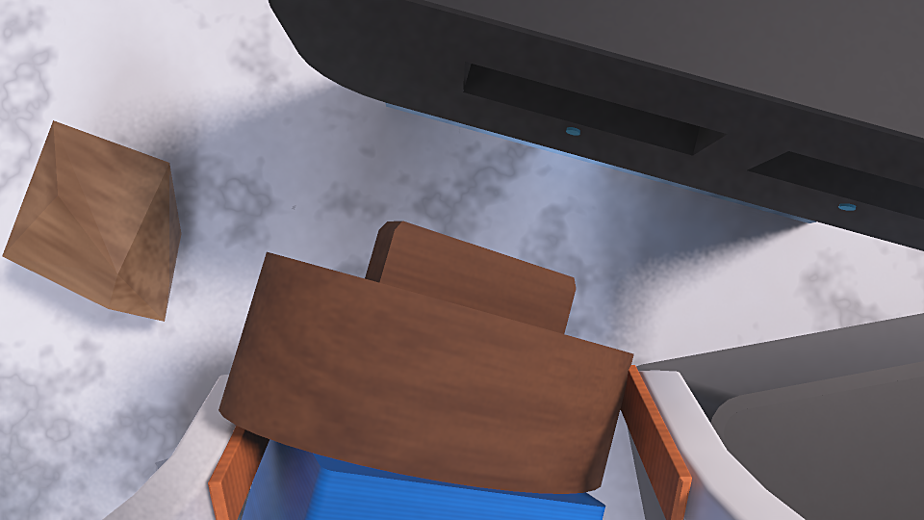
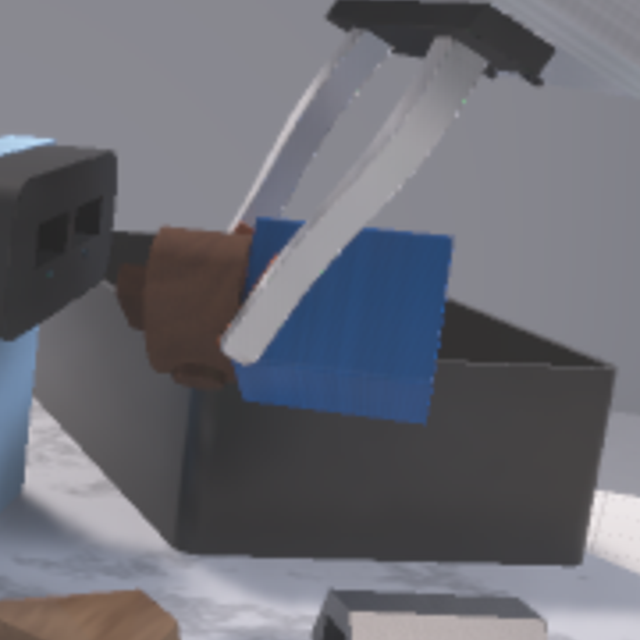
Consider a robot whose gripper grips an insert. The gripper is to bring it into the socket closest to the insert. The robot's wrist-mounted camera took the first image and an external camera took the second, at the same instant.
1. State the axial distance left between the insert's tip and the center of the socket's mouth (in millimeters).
20

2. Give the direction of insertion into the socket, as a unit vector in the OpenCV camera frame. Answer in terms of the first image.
[0.27, -0.96, 0.08]

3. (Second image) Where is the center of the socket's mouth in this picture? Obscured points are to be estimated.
(52, 239)

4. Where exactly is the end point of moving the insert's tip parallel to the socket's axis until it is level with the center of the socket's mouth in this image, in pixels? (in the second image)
(41, 287)

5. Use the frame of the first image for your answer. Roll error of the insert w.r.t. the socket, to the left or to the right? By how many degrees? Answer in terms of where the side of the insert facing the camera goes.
25 degrees right

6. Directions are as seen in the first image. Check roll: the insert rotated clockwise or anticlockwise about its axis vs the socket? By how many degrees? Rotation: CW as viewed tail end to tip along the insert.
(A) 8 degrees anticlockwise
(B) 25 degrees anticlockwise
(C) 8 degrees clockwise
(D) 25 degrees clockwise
D

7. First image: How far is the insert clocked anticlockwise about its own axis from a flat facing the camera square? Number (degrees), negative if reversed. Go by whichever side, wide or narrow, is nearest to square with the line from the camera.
-26

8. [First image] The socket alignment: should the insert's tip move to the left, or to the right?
Right

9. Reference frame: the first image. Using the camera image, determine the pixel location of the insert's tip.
(483, 250)

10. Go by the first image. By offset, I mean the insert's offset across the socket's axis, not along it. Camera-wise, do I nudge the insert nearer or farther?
nearer

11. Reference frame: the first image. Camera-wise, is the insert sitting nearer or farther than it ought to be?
farther

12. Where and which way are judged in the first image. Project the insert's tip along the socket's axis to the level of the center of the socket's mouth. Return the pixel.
(519, 120)

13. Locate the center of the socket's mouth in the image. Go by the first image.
(586, 111)

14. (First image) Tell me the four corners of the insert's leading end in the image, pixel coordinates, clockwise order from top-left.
(386, 221), (402, 220), (574, 277), (549, 274)

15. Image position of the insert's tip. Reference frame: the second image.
(125, 297)

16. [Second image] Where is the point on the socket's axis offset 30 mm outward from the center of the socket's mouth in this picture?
(181, 253)

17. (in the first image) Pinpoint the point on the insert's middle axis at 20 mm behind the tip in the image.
(445, 387)

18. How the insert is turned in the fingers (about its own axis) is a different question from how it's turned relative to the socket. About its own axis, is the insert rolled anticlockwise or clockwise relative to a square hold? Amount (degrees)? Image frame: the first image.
25 degrees clockwise

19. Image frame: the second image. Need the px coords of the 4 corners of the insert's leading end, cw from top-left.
(119, 264), (135, 300), (130, 327), (114, 293)

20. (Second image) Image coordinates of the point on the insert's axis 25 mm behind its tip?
(235, 310)

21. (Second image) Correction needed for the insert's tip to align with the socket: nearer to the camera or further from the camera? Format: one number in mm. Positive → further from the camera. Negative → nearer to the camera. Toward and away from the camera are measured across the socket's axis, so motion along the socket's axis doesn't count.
6
